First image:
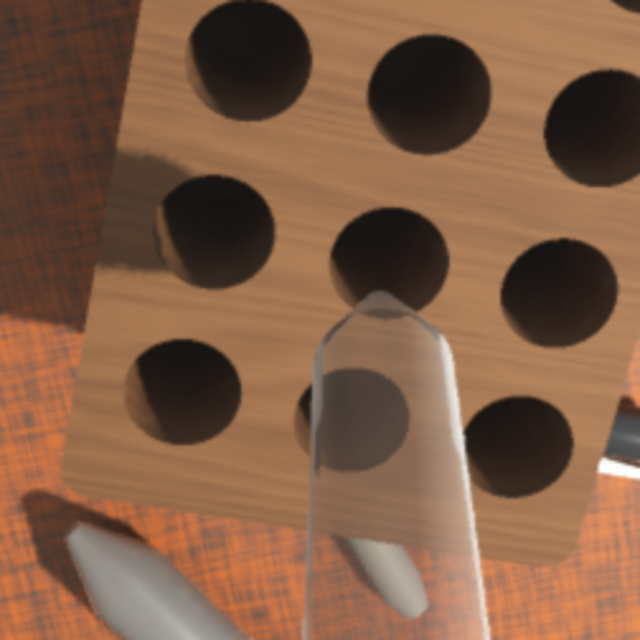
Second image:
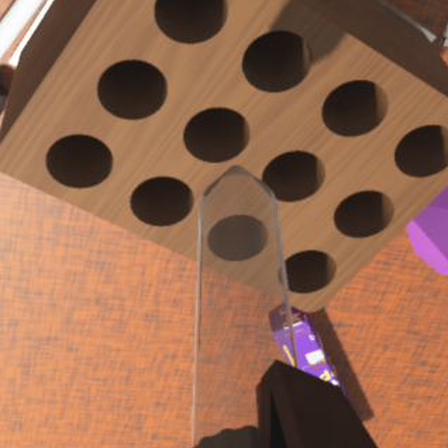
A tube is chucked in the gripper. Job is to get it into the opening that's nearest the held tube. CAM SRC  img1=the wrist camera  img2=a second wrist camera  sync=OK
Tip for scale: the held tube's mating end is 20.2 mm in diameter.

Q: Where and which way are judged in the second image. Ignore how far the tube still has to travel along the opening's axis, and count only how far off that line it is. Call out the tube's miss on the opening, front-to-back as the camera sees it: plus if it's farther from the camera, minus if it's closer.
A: -2.1 mm
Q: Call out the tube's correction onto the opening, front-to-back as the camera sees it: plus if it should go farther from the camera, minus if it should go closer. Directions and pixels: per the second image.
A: +2.1 mm
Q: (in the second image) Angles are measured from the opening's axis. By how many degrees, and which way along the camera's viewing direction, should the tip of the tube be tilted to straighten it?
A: 7° toward the camera
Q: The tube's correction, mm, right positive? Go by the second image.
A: -3.7 mm
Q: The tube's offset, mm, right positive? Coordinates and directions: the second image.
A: 3.7 mm
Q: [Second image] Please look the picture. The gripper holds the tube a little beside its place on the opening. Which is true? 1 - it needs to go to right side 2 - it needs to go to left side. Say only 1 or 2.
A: 2
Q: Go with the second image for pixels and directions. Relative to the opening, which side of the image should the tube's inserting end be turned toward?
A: Left
